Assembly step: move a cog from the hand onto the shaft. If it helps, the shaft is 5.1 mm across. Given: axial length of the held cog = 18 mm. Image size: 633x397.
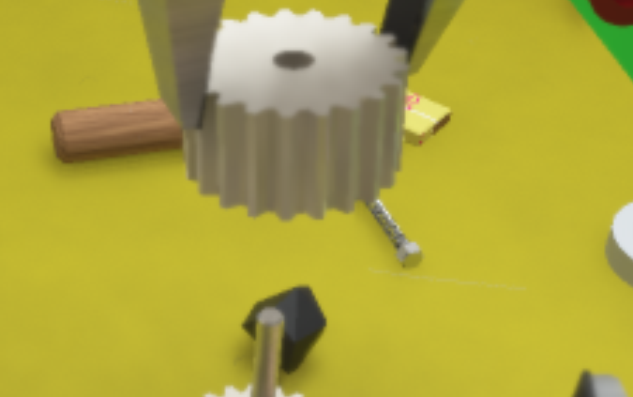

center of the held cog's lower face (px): (291, 161)
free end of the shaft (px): (270, 315)
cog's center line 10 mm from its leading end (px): (292, 106)
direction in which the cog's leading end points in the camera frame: [0.01, 0.73, 0.69]
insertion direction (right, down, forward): [-0.06, 0.68, 0.73]
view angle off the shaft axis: 49°
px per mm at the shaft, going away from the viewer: 3.5
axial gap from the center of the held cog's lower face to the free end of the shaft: 35.1 mm
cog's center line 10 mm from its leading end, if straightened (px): (297, 109)
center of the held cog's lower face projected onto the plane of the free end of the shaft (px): (276, 319)
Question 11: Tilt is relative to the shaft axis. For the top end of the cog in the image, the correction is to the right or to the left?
right
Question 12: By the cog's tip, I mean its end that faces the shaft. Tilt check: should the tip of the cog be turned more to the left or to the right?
left
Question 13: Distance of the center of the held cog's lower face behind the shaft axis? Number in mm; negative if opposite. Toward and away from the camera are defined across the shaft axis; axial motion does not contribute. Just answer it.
-1.1
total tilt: 5°
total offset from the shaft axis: 1.5 mm
